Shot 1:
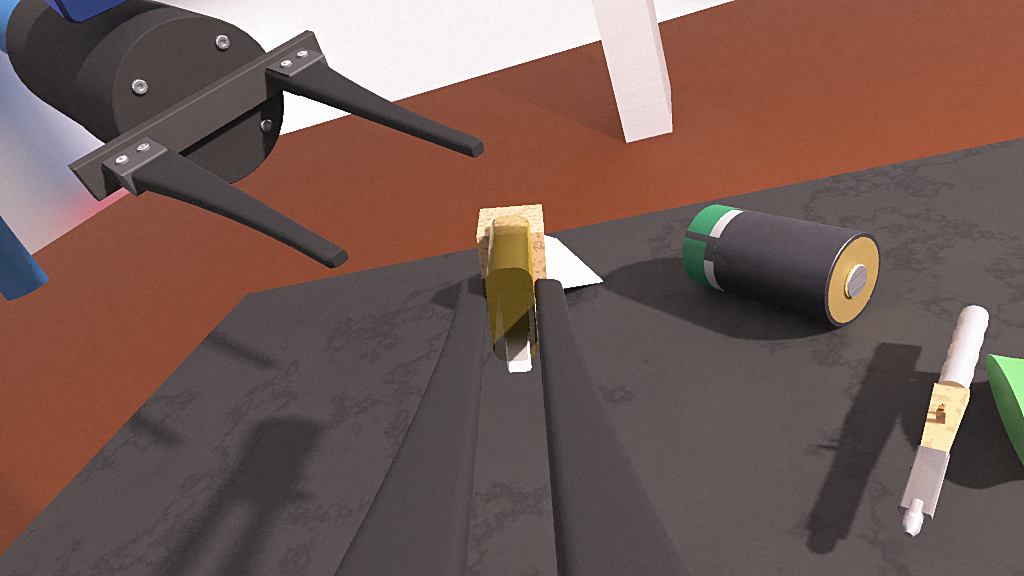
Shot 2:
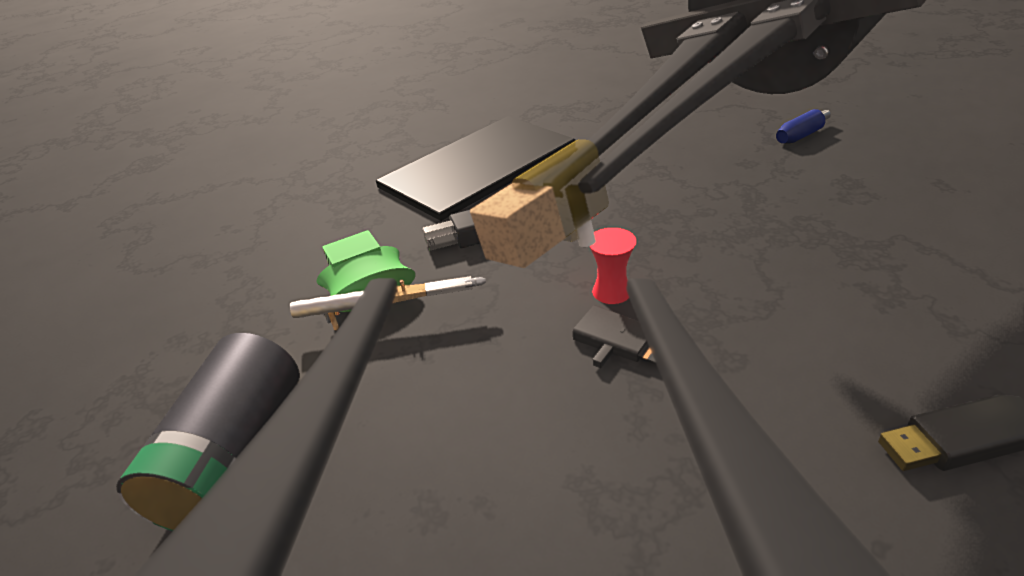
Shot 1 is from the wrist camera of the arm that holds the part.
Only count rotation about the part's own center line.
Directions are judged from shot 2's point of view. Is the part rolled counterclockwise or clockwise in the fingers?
Clockwise
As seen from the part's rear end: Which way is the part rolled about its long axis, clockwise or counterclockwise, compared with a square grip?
Counterclockwise
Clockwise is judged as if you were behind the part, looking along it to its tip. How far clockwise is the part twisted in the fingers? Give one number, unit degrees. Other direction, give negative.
-5
